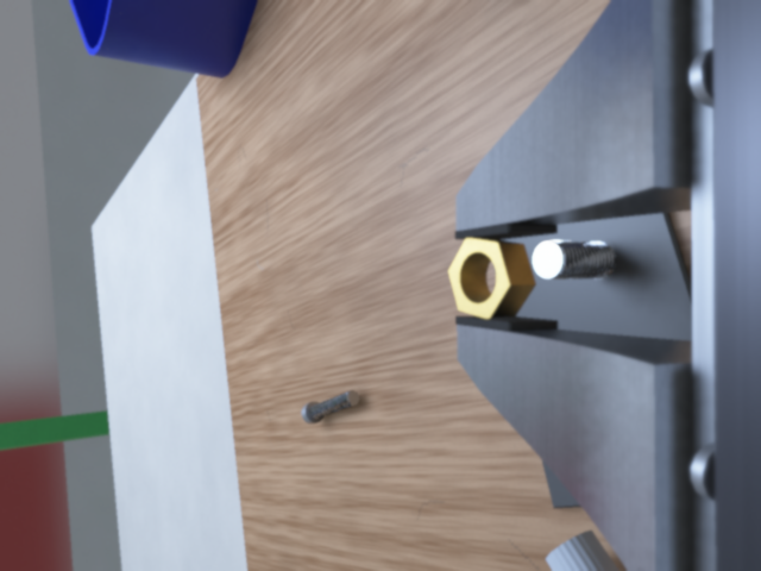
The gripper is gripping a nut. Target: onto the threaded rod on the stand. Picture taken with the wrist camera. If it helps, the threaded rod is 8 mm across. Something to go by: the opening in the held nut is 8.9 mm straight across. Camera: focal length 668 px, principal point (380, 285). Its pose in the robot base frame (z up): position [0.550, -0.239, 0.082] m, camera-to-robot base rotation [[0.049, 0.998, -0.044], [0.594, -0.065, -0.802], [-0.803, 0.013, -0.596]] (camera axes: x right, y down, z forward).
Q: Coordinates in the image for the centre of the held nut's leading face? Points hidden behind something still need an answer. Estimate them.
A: (505, 277)
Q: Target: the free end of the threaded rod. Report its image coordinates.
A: (547, 259)
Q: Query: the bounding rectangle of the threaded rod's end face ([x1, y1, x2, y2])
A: [532, 240, 562, 278]
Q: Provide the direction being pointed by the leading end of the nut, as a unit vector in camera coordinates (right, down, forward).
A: [0.80, -0.01, 0.60]
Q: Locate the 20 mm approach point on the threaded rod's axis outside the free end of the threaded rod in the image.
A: (475, 258)
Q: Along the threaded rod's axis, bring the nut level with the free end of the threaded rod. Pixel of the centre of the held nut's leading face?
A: (571, 276)
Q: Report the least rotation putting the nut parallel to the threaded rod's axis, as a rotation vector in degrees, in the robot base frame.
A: [0, 0, 0]
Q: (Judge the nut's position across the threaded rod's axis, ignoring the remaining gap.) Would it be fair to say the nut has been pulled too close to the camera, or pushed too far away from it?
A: pulled
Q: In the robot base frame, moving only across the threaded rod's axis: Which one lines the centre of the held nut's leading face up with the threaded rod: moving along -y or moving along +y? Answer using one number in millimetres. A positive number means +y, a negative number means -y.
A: -5.6
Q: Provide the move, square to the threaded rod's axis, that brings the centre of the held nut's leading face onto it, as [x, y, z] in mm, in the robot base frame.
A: [-3.8, -5.6, 0.0]
